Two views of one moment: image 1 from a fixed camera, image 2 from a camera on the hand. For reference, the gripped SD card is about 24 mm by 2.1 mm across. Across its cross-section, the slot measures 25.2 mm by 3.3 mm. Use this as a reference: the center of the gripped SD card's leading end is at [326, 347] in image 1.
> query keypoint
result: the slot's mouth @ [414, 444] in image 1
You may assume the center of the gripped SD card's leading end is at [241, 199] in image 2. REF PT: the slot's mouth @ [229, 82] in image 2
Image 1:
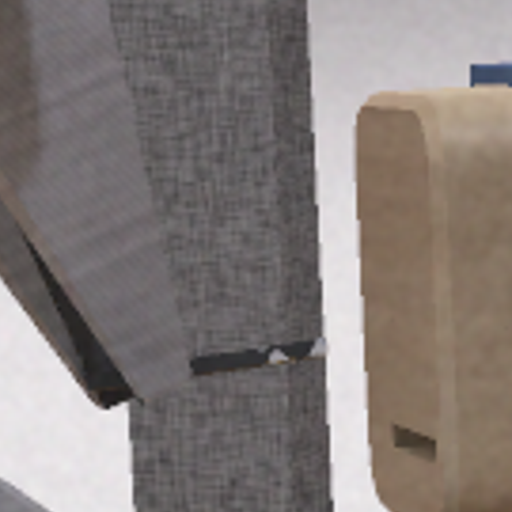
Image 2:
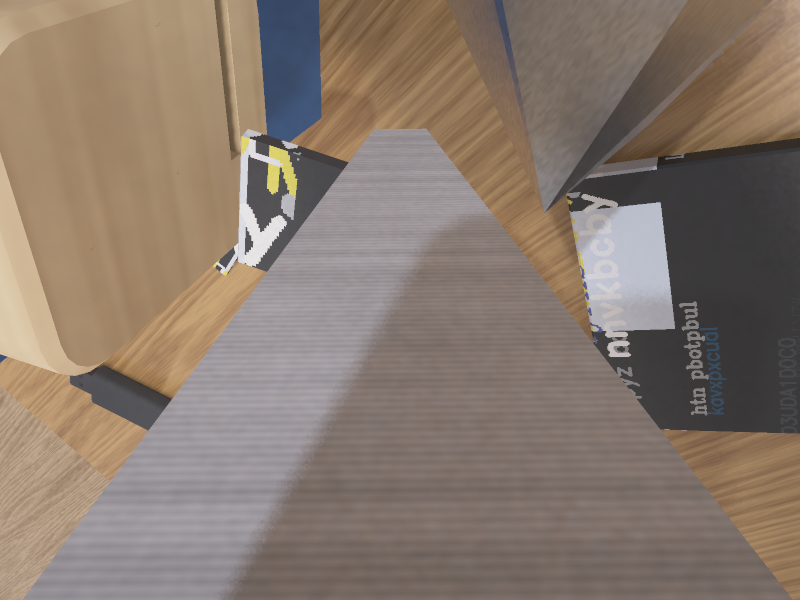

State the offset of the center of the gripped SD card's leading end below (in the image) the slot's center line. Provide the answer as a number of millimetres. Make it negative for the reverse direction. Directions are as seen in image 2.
17.2
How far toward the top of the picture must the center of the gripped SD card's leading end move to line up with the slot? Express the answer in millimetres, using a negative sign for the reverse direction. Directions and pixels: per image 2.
17.2
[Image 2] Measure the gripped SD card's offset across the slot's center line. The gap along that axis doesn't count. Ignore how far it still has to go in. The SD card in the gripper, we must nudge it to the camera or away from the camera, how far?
Away from the camera, 5.2 mm.
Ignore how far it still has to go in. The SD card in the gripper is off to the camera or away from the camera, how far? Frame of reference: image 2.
To the camera, 5.2 mm.
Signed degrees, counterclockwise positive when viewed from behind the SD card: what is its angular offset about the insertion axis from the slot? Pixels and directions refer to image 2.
+6
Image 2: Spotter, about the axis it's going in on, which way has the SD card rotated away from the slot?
Counterclockwise
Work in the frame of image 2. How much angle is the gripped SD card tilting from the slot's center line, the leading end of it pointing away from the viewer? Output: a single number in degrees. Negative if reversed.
-10
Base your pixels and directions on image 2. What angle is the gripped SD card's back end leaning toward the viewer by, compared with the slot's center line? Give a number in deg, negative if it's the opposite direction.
-10
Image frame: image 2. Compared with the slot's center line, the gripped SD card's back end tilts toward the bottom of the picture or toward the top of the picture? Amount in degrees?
7° down
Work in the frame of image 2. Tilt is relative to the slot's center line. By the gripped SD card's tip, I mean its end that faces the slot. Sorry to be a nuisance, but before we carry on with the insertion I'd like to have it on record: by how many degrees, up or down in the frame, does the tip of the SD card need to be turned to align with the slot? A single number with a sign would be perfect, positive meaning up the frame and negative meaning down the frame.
-7°
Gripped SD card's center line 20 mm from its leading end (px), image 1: [178, 370]
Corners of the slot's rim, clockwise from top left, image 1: [392, 423], [435, 439], [437, 465], [393, 448]
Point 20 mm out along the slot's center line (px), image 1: [265, 455]
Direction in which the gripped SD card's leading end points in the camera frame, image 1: [0.99, -0.15, -0.01]
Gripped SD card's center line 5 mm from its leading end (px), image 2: [272, 210]
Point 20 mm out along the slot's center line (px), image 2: [344, 103]
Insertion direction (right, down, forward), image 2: [-0.94, -0.24, 0.26]
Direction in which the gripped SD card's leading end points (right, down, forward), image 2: [-0.94, -0.33, 0.07]
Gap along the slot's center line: 8.4 mm
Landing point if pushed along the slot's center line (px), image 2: [194, 189]
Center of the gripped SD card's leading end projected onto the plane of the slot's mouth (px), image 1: [387, 342]
